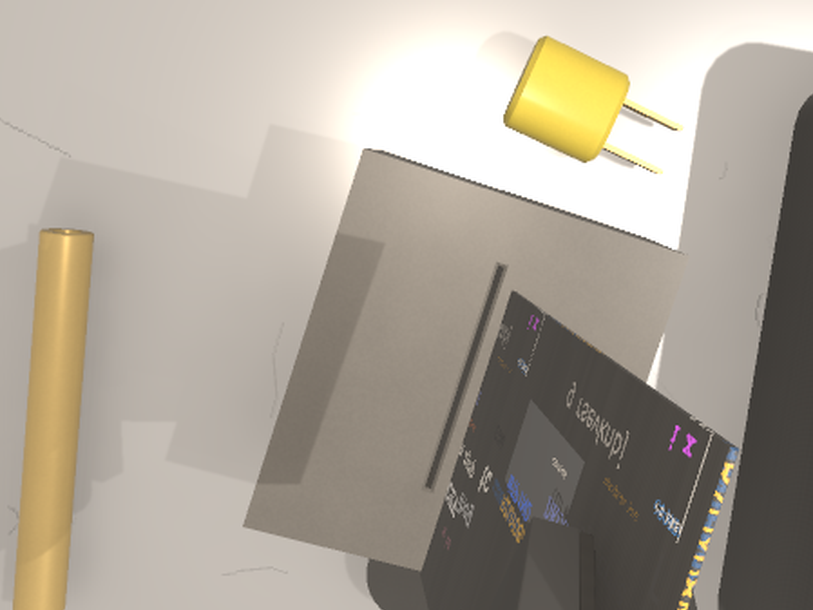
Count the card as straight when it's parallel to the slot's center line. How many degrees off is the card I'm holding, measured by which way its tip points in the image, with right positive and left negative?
-8.7°
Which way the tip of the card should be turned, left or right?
It should be turned to the right.
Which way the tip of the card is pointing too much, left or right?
It points too much to the left.
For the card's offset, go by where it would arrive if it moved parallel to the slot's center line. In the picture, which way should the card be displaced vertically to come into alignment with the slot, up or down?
Down
